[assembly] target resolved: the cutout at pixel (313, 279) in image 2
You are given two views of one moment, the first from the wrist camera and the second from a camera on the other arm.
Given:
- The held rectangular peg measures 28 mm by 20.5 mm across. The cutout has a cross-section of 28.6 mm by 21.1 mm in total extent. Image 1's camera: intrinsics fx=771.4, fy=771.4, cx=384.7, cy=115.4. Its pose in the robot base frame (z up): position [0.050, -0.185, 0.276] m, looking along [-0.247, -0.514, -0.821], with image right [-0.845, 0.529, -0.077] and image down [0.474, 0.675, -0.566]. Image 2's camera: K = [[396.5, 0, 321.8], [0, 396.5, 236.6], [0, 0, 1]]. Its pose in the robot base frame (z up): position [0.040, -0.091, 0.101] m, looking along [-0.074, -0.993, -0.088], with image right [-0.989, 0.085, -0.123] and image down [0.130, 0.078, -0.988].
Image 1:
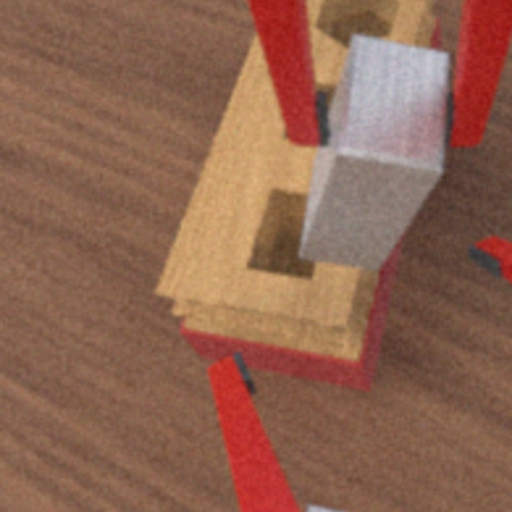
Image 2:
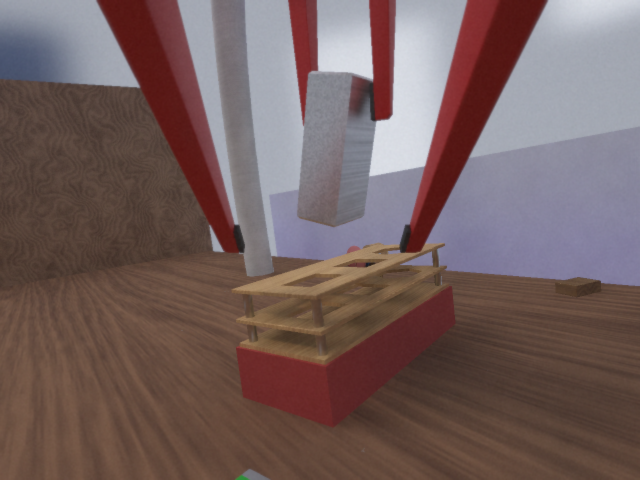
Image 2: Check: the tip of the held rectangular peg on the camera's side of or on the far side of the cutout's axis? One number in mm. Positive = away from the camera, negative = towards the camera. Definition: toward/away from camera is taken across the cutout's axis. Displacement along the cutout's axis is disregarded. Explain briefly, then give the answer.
Image 2: tip at [331, 218], cutout at [313, 279]
Image 1: tip at [344, 216], cutout at [291, 232]
Let g be the gap along the axis, d the offset away from image 2's camera, and s the offset to the right in image 2
s ≈ 12.9 mm
In image 2 it looks 27.6 mm out along the axis: 0.98 g + 0.19 d - 0.01 s = 27.6
In image 1 it looks -1.6 mm out along the axis: 0.47 g + 0.88 d + 0.07 s = -1.6
Solving: g = 32.2 mm, d = -20.0 mm
Final answer: -20.0
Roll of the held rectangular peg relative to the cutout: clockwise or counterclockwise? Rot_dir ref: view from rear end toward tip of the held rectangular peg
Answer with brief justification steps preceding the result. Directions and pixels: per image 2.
Across its tip, its midline runs from [315, 214] to [348, 222]
Matched to the cutout, that would run from [316, 214] to [346, 222]
So it's rolled about 7° counterclockwise
Final answer: Counterclockwise
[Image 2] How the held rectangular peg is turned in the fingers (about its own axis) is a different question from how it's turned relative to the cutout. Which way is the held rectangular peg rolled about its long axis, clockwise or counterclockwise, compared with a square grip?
Clockwise
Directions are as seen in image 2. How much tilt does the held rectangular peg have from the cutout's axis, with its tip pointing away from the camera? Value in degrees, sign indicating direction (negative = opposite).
12
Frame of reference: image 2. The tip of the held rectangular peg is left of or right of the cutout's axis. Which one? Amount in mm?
Right, 12.9 mm
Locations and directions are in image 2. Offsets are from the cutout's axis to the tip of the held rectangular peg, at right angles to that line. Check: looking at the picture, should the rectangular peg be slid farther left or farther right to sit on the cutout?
Farther left
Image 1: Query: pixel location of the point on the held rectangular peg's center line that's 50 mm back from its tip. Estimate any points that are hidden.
[383, 128]
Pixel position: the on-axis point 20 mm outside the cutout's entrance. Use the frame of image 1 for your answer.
[278, 201]
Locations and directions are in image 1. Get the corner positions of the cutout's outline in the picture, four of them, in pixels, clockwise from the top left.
[272, 187], [334, 196], [311, 280], [245, 268]
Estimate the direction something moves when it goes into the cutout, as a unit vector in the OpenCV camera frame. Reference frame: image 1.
[0.08, 0.57, 0.82]
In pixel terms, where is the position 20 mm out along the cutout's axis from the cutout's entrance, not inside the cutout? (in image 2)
[308, 242]
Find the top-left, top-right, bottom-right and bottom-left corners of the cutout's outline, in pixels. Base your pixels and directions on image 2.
[280, 285], [315, 273], [344, 274], [310, 287]
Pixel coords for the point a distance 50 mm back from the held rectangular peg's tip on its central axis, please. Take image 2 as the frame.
[343, 107]
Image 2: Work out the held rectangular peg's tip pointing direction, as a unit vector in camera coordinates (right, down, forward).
[-0.10, 0.95, 0.29]
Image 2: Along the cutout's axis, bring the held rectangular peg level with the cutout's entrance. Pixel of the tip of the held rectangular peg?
[339, 284]
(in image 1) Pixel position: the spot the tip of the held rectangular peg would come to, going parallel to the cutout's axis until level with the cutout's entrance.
[357, 265]
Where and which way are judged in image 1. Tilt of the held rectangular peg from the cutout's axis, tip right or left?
Left
